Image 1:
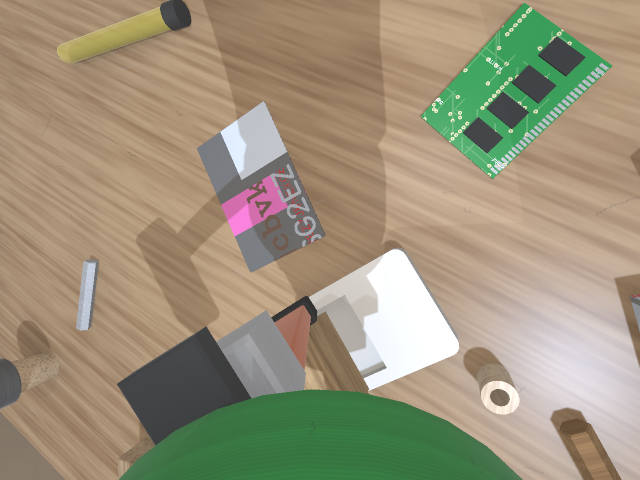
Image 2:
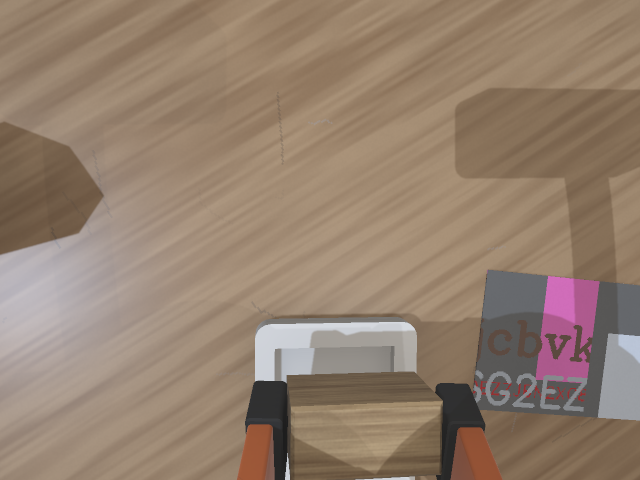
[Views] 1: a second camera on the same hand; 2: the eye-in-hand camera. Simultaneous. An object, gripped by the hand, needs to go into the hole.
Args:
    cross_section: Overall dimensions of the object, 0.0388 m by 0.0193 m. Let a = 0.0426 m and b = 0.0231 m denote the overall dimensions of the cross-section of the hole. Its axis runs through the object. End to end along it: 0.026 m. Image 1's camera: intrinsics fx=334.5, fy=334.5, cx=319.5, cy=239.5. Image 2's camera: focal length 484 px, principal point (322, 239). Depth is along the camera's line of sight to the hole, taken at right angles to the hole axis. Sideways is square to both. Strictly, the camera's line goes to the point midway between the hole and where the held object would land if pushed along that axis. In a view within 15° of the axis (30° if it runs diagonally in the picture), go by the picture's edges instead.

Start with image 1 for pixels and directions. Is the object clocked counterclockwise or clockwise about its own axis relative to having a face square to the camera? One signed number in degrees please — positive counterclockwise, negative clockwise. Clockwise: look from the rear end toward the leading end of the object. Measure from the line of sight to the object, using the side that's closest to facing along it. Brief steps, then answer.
Across its leading end, its midline runs from (310, 321) to (350, 393)
Square to the camera, that would run from (300, 330) to (362, 385)
So it's rolled about 22° clockwise
=> -22
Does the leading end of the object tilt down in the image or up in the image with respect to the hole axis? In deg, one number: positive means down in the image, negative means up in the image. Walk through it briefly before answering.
Leading end at (330, 357)
20 mm back along its center line: (314, 376)
If it were straight, that would be at (314, 376)
The difference has a component of 0.0 px up in the image
At about 2.38 px/mm, that's 0.0 / 2.38 = 0.0 mm
Its rear end leans asin(0.0 / 20) = 0° that way
=> 0
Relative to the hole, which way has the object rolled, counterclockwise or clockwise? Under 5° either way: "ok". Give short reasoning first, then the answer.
Across its leading end, its midline runs from (310, 321) to (350, 393)
Matched to the hole, that would run from (310, 321) to (350, 393)
So it's rolled about 0°
=> ok
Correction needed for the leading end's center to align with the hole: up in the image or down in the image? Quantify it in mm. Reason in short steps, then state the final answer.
Leading end at (330, 357), hole at (347, 340)
Gap along the axis ≈ 24.5 mm
Pushed straight in, it lands at (344, 338)
Its miss has a component of 1.2 px up in the image
Scale that way ≈ 1.84 px/mm
Offset = 1.2 / 1.84 = 0.7 mm
=> Down, 0.7 mm
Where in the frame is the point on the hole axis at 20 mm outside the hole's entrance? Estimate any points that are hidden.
(335, 354)
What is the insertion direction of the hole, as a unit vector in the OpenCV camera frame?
[0.34, -0.07, 0.94]
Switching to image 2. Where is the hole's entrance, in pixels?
(335, 379)
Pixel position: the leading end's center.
(350, 403)
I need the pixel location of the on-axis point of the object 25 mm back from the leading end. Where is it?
(367, 440)
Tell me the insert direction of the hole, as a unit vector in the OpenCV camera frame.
[-0.11, -0.04, 0.99]
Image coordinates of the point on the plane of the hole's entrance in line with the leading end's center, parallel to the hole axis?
(338, 377)
